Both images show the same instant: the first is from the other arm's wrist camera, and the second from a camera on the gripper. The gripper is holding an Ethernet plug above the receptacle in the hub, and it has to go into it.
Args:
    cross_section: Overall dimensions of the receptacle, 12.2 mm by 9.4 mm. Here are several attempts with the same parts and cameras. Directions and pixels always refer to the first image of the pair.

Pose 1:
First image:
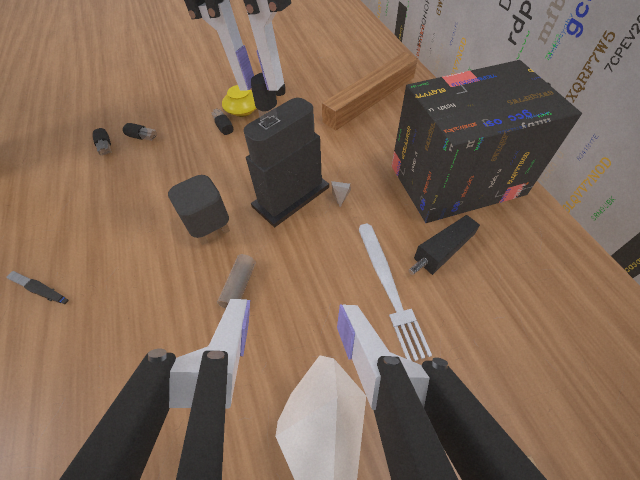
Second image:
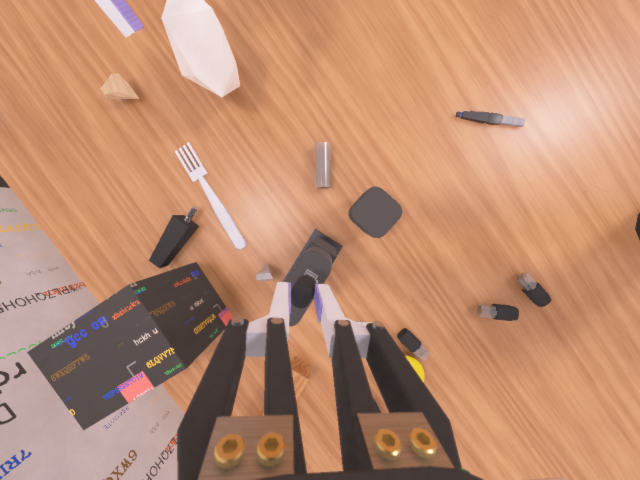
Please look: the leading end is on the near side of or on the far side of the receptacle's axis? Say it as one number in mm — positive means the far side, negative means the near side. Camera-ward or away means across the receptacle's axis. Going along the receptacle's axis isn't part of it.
0.0

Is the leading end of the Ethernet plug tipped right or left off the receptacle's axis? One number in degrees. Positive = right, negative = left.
0

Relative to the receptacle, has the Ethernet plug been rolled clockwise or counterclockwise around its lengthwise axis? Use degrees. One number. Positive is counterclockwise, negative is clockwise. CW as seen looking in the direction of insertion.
+2

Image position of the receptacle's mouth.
(269, 122)

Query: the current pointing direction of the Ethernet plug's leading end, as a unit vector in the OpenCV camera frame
[0.04, 0.56, 0.83]

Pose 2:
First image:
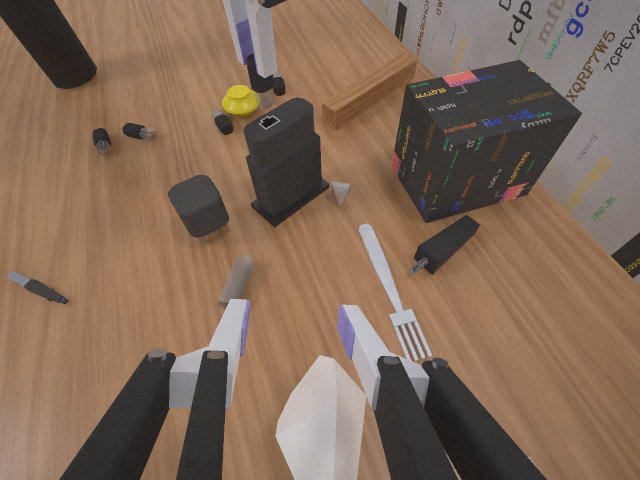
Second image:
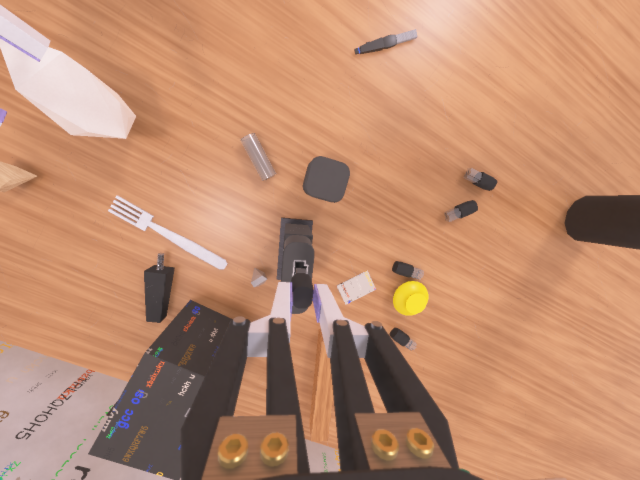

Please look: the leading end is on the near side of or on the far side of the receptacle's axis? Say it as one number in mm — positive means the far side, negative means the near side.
0.0

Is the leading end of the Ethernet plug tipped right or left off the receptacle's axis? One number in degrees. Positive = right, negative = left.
0

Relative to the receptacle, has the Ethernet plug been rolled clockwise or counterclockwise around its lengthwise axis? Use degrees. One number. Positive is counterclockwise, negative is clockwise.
0

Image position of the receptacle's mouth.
(269, 122)

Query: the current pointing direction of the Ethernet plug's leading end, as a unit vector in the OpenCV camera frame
[0.03, 0.56, 0.83]

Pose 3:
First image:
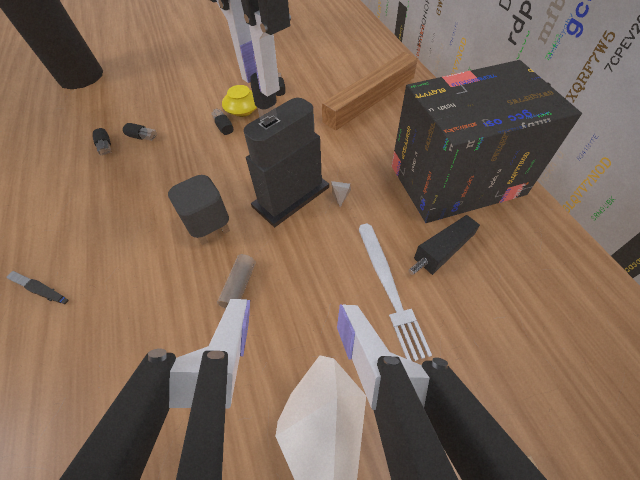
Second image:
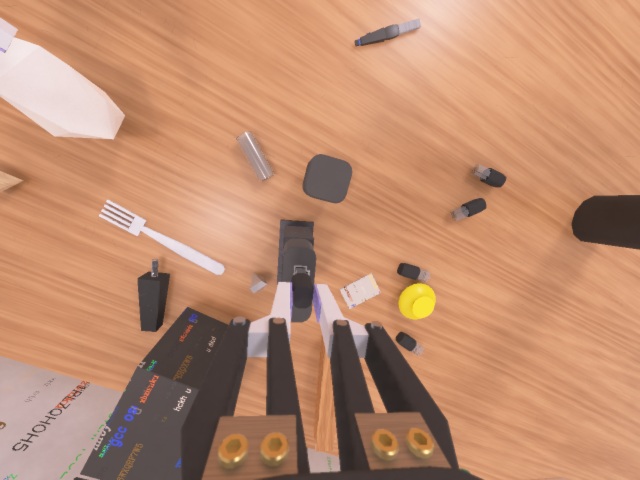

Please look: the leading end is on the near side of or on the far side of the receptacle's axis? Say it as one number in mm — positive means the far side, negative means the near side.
-0.2

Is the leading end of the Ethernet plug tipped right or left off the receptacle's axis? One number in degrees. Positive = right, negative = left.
0

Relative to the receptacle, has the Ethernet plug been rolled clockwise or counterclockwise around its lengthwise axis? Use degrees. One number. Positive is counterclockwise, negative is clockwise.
0

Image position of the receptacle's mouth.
(269, 122)

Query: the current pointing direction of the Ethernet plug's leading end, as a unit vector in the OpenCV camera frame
[0.03, 0.56, 0.83]

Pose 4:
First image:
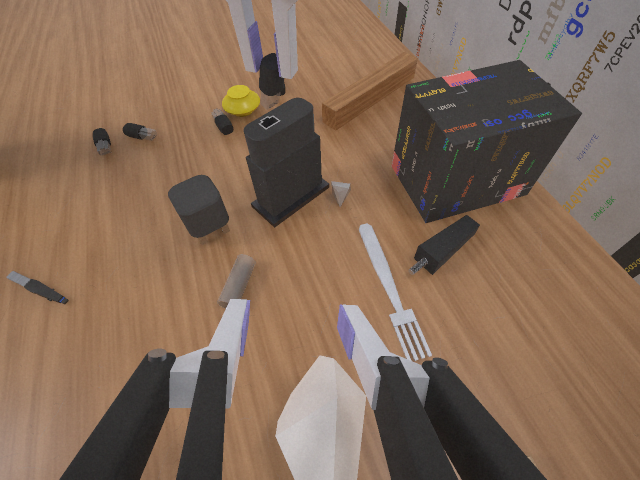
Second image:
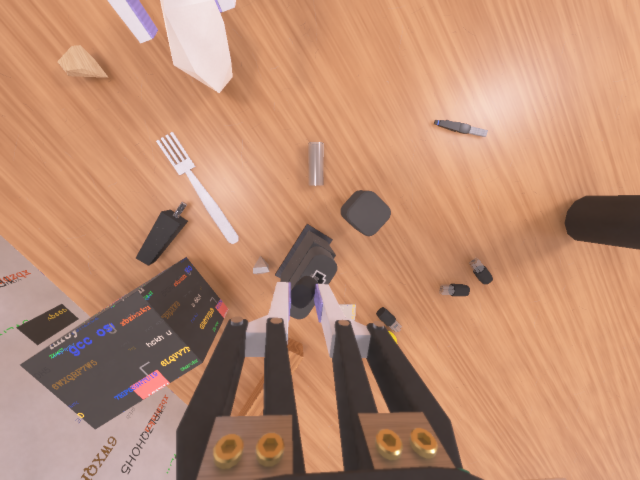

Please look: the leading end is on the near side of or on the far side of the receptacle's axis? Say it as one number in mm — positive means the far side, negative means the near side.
-9.1

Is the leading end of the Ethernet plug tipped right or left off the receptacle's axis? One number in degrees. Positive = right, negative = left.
-10

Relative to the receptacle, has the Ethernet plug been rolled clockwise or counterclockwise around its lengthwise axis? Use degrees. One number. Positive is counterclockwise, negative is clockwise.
+2

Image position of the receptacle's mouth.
(269, 122)

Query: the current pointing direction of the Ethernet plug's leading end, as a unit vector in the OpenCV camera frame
[-0.18, 0.35, 0.92]

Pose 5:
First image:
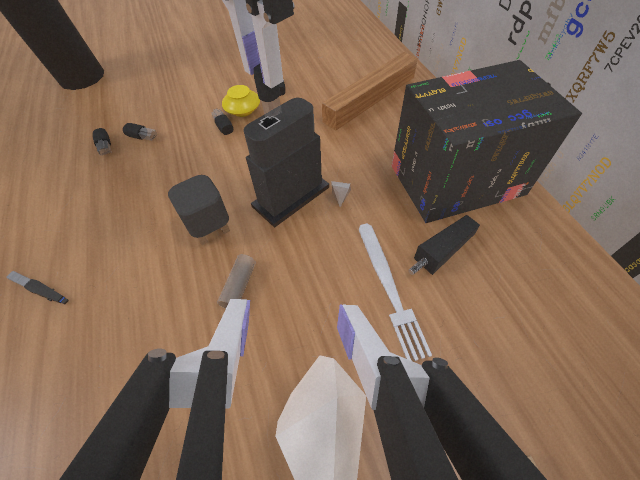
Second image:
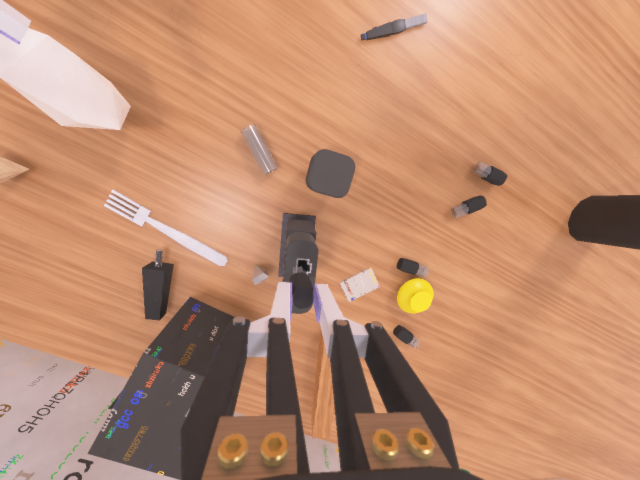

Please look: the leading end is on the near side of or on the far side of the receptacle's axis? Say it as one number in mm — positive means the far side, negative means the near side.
-1.6

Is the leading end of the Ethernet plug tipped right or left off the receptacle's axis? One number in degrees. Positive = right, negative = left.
+2

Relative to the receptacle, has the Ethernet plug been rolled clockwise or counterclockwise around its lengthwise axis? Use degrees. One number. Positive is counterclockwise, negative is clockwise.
+8

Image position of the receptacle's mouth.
(269, 122)

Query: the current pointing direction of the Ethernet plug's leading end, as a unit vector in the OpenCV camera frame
[0.07, 0.59, 0.80]

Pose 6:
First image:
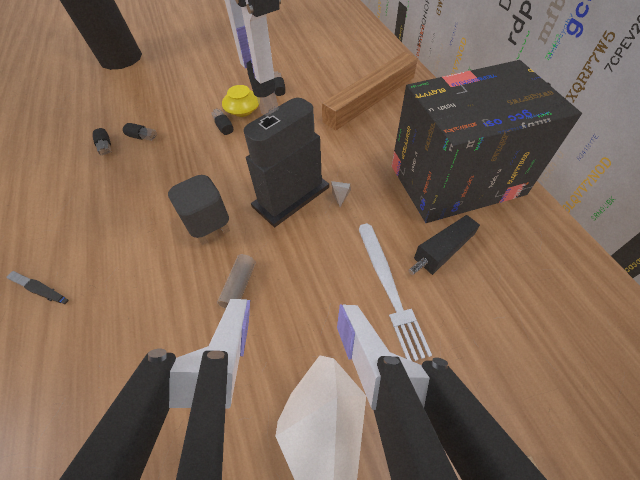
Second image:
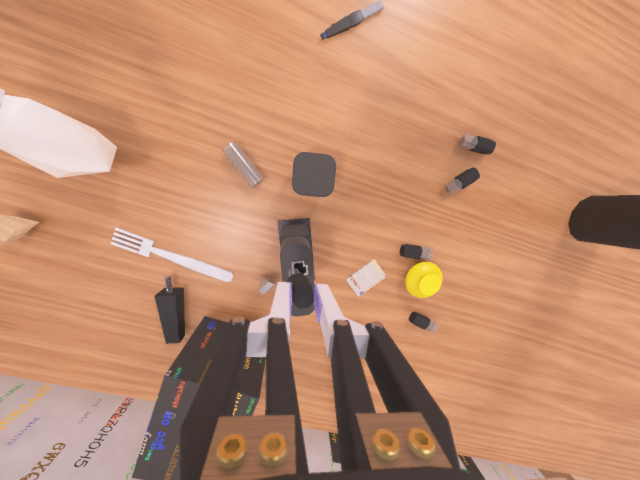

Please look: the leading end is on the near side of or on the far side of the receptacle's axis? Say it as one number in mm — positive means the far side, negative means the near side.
-3.2

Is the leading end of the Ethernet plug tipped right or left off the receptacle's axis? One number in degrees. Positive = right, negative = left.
+5

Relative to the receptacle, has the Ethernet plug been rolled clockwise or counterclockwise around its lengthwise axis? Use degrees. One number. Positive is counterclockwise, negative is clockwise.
+2

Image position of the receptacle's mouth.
(269, 122)

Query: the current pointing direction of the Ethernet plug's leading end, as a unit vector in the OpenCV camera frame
[0.14, 0.65, 0.75]
